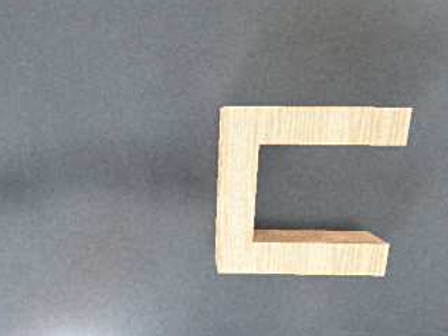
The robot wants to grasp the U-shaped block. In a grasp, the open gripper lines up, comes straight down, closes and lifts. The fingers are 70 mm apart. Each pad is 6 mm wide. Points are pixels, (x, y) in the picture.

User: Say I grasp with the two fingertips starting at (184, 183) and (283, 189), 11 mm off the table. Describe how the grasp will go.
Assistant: It's held firmly, and lifts cleanly.
